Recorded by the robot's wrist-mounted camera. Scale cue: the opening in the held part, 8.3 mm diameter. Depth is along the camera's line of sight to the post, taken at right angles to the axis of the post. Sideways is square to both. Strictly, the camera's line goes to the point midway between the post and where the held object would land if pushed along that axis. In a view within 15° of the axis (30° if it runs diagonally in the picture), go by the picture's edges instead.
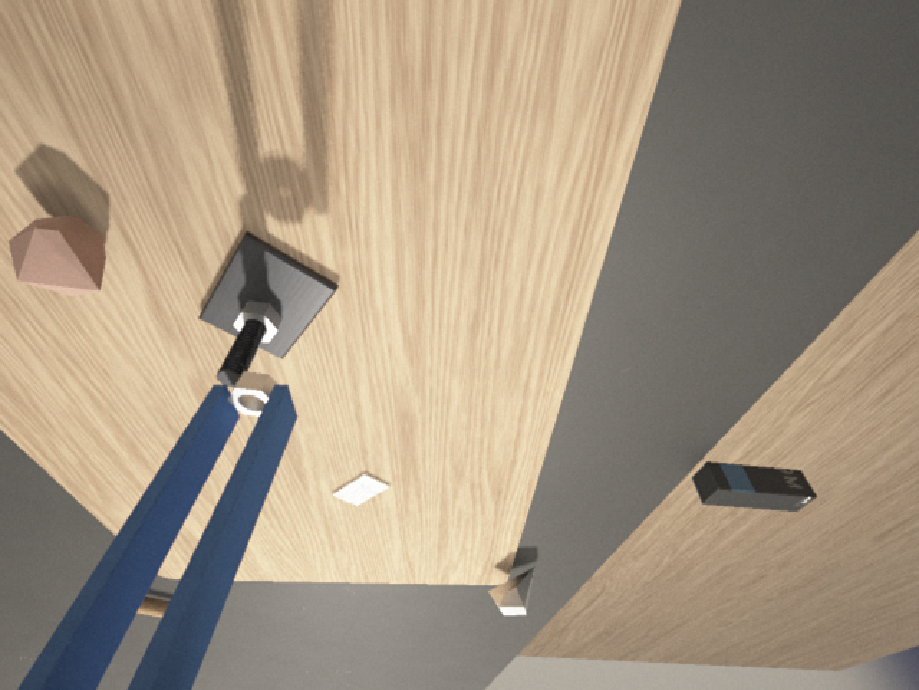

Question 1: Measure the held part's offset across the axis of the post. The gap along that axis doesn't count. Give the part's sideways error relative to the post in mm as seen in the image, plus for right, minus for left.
+9.0 mm
